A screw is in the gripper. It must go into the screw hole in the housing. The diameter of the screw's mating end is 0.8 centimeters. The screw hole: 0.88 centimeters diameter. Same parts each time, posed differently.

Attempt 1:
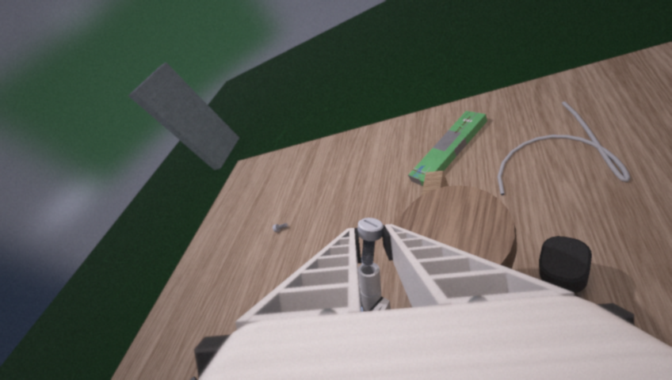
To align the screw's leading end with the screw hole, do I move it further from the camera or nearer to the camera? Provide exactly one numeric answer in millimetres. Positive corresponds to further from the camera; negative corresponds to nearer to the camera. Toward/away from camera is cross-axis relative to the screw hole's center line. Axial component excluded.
+1.6
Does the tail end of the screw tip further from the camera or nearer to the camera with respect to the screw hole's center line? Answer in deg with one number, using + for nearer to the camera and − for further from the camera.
0
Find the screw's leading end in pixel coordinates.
[367, 262]

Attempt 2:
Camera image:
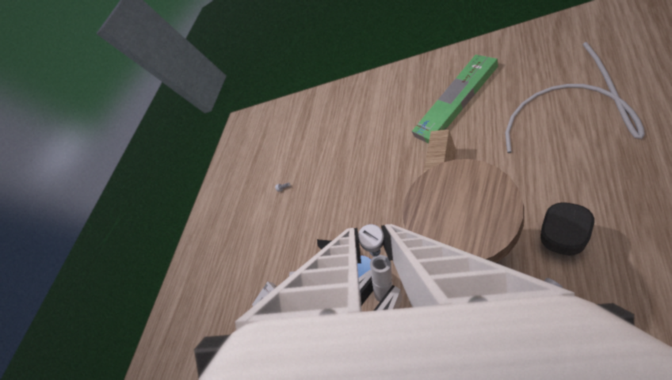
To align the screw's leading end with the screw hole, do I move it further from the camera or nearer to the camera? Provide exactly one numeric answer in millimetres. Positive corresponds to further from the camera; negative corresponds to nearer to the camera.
-4.0
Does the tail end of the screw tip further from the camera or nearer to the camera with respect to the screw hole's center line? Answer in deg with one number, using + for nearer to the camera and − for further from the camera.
+22
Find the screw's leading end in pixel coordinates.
[375, 251]
